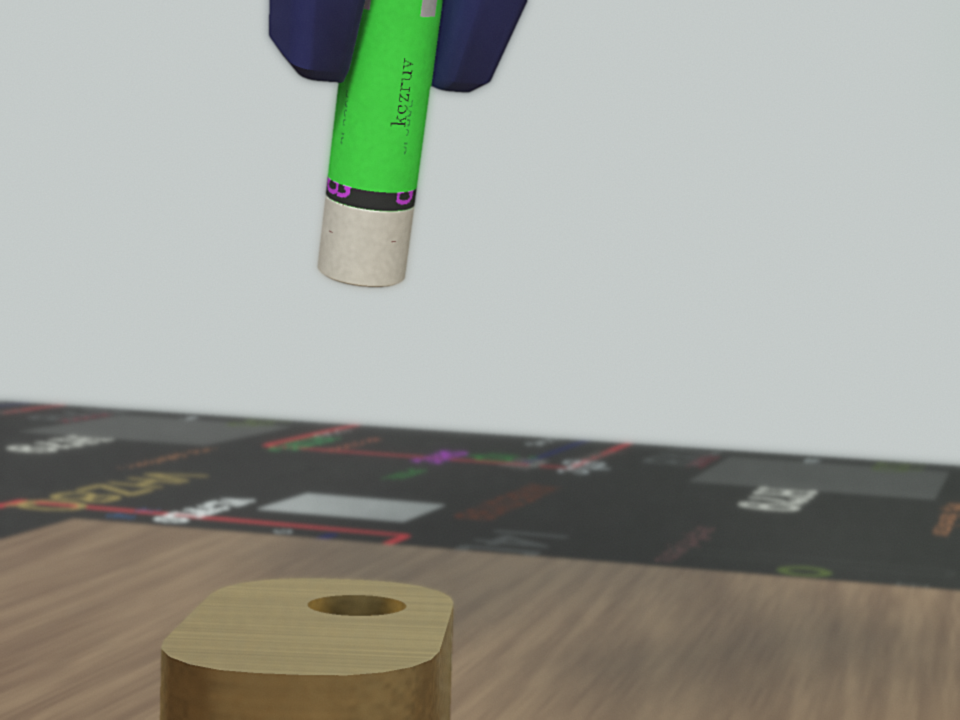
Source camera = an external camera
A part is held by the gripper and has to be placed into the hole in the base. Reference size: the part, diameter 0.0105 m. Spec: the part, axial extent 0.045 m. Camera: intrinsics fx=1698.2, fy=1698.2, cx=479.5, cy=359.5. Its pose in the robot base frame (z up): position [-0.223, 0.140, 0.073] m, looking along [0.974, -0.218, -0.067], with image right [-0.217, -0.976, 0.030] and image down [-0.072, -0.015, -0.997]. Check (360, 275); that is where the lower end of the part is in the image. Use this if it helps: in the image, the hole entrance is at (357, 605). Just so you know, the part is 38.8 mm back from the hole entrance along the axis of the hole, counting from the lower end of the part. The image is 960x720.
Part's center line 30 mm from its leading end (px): (392, 18)
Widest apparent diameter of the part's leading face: 86 px
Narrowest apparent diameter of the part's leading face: 25 px
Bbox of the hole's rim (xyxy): [307, 594, 406, 616]
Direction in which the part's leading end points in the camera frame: [-0.14, 0.93, 0.33]
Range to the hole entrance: 20.2 cm
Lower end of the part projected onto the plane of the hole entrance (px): (352, 602)
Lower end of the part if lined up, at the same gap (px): (365, 275)
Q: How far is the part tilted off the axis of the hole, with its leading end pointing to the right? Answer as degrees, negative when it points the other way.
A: -5
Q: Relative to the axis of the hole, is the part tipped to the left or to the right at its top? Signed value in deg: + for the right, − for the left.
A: 5
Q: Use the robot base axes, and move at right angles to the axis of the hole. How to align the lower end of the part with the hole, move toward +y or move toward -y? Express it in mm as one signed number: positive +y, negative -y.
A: 0
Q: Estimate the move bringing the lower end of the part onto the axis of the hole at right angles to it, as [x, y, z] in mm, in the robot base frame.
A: [-1.4, -0.3, 0.0]
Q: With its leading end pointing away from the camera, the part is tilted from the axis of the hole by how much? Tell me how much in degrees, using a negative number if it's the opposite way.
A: 16
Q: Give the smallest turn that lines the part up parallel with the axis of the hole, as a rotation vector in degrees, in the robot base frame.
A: [-3, 16, 0]
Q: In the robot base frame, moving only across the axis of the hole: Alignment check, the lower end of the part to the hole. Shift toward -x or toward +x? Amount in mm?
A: -x, 1 mm
